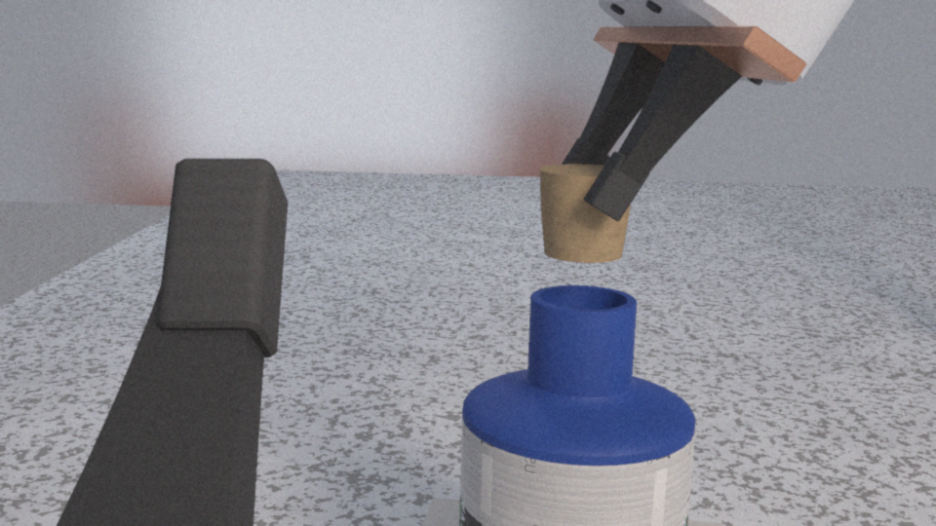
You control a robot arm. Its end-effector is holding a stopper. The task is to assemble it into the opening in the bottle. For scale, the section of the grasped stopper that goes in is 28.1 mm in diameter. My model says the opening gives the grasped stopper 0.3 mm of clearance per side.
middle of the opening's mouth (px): (583, 297)
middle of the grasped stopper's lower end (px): (582, 254)
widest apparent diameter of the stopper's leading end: 77 px
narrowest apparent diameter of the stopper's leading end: 16 px
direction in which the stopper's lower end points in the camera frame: [-0.02, 0.98, 0.22]
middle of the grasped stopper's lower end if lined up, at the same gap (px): (585, 251)
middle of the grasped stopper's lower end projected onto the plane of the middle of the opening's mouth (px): (580, 300)
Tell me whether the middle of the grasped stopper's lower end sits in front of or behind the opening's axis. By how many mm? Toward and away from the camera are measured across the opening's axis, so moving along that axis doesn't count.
in front, 4.2 mm
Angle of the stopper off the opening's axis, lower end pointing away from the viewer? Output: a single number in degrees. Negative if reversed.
-0.2
